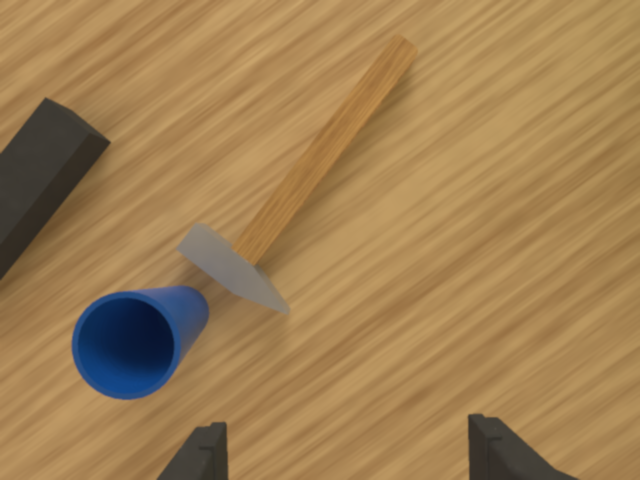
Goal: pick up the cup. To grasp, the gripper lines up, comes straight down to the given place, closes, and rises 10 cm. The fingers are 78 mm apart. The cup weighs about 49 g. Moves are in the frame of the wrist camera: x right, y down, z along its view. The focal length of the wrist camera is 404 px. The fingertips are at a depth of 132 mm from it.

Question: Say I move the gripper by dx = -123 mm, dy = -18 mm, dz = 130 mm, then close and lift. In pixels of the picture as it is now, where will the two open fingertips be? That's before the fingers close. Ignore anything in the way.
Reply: [82, 320] and [203, 316]

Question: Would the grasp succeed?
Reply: Yes

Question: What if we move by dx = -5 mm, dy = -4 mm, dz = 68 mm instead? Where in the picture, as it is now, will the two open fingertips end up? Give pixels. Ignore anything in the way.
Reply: [249, 374] and [407, 369]

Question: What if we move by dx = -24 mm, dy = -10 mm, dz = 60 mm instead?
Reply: [207, 368] and [371, 363]

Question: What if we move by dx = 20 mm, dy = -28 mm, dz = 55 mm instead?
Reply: [297, 331] and [466, 325]

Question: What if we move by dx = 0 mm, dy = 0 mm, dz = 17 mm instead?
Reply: [239, 430] and [450, 424]

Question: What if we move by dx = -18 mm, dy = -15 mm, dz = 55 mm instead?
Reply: [216, 360] and [386, 354]

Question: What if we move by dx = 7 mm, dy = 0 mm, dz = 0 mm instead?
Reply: [249, 456] and [489, 448]

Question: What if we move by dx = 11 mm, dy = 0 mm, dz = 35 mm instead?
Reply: [274, 410] and [462, 404]
